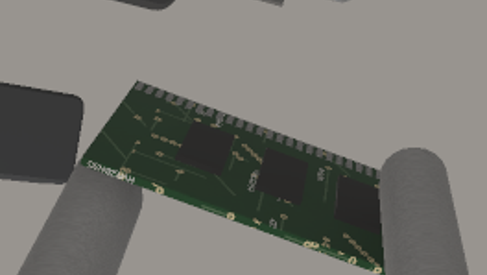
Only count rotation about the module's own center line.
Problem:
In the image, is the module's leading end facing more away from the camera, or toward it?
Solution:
Away
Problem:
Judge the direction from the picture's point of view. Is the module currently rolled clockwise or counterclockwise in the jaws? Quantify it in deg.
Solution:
21° clockwise
